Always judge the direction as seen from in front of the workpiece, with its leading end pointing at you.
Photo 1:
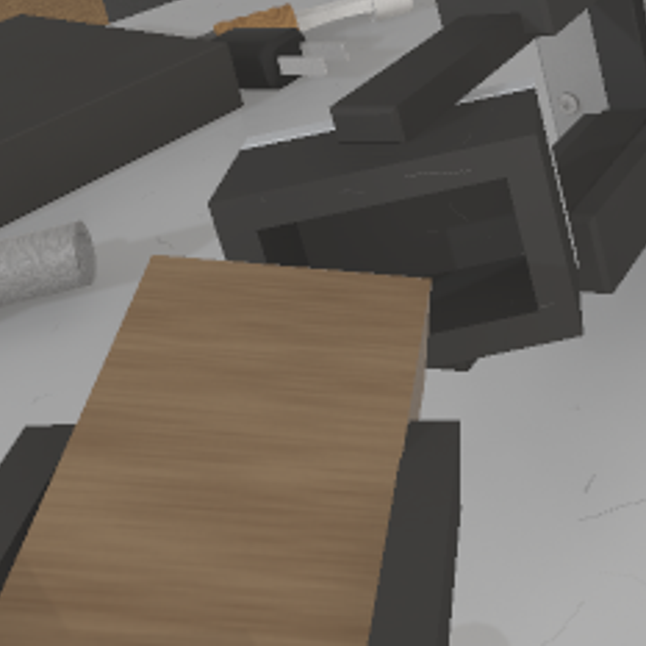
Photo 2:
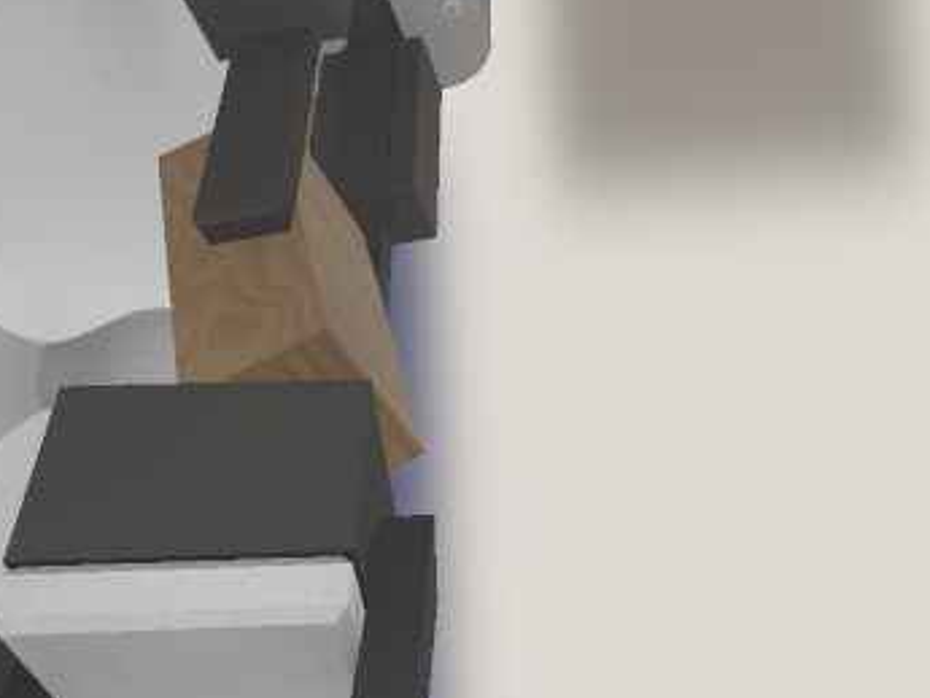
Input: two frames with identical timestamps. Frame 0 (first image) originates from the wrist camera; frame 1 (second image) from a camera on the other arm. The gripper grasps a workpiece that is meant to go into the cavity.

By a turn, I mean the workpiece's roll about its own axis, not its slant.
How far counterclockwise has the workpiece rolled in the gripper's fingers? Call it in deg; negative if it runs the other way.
5.0
